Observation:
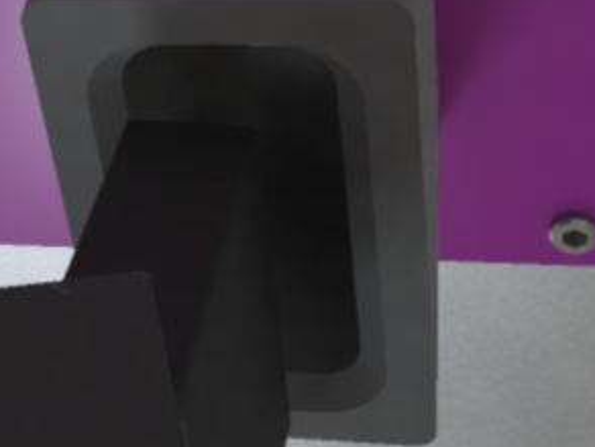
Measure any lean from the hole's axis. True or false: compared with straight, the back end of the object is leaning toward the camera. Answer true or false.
true
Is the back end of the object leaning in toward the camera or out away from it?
toward
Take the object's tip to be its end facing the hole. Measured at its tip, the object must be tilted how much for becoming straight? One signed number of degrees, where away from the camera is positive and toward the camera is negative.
-4°
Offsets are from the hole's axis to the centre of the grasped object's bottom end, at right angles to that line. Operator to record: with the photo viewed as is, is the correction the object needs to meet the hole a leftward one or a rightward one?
Rightward
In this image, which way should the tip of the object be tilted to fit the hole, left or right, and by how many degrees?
Left, 5 degrees
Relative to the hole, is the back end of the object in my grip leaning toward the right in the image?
No
